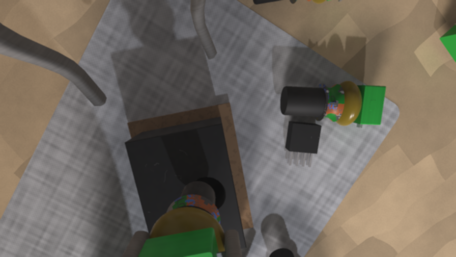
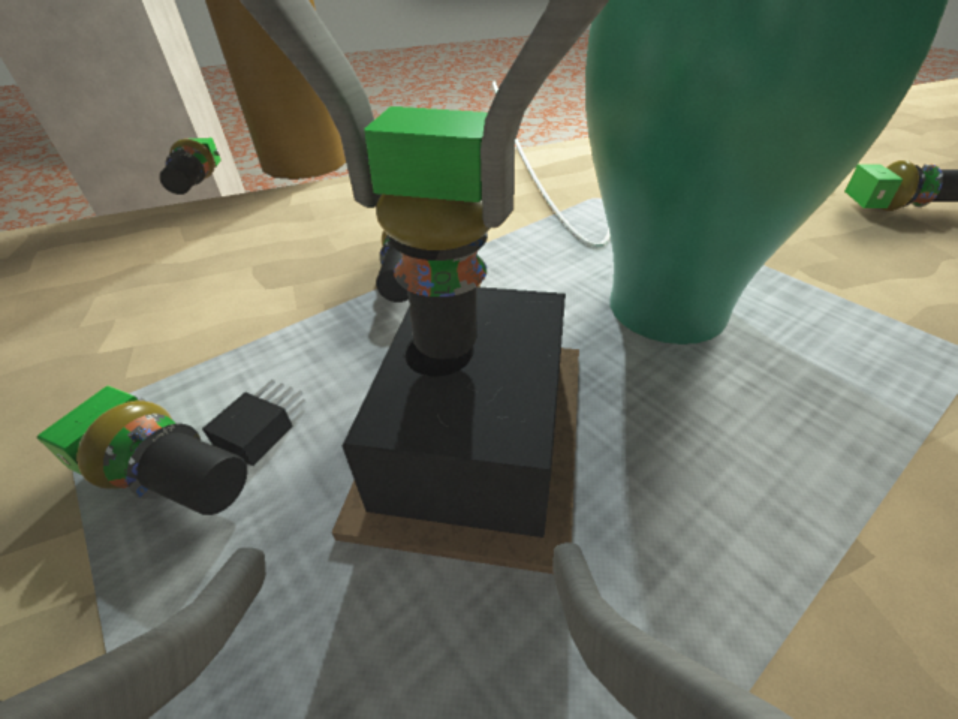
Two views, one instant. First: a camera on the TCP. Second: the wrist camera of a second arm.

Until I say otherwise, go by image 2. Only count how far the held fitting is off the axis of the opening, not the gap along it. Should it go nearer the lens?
No

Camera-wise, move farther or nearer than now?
Farther

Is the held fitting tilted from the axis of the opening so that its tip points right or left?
left

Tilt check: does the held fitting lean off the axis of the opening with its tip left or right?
left
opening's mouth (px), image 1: x=206, y=194
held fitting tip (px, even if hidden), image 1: x=198, y=196
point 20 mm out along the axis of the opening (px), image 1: x=205, y=210
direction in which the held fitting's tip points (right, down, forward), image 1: [-0.01, -0.17, 0.98]
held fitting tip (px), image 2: x=445, y=339
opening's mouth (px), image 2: x=438, y=351
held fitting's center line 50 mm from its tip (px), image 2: x=436, y=186
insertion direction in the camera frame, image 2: [0.02, 0.75, 0.67]
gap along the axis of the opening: 9.4 mm
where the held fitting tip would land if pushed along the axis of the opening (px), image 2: x=447, y=360
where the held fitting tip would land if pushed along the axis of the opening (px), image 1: x=199, y=190
